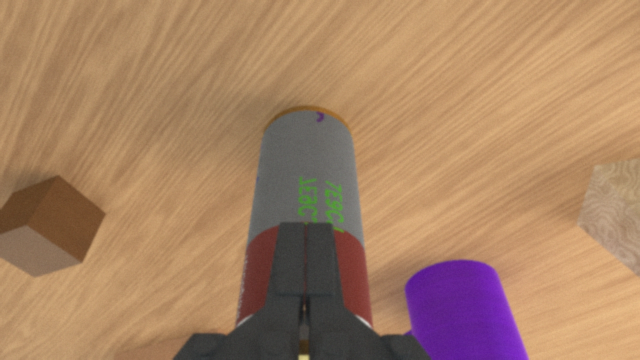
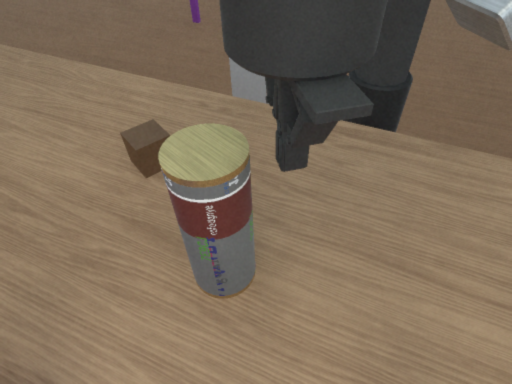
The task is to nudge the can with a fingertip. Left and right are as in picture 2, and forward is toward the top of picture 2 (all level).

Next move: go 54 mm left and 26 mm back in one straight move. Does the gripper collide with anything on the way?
Yes
